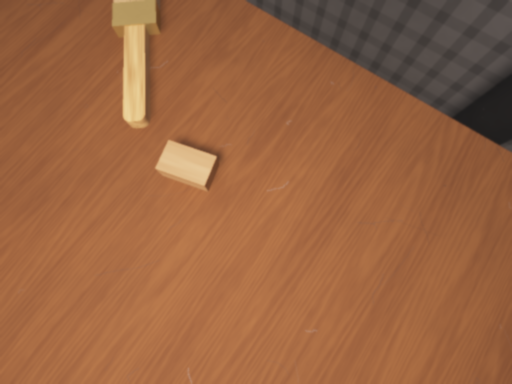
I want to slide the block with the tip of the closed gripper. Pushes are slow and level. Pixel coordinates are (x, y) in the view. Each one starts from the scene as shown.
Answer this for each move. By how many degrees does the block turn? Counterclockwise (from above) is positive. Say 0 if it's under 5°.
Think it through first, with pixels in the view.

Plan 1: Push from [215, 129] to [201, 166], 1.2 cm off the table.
Center of mass: [188, 166]
Looking along the push, its line passes 1.1 cm left of the center of mass.
Pushing on the left turns it clockwise.
Answer: -39

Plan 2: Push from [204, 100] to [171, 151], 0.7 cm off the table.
Center of mass: [188, 166]
Looking along the push, its line passes 2.0 cm right of the center of mass.
Pushing on the right turns it counterclockwise.
Answer: 36

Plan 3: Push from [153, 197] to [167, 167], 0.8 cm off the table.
Center of mass: [188, 166]
Looking along the push, its line passes 1.7 cm left of the center of mass.
Pushing on the left turns it clockwise.
Answer: -38

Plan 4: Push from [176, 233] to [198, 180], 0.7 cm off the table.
Center of mass: [188, 166]
Looking along the push, its line passes 1.1 cm right of the center of mass.
Pushing on the right turns it counterclockwise.
Answer: 34
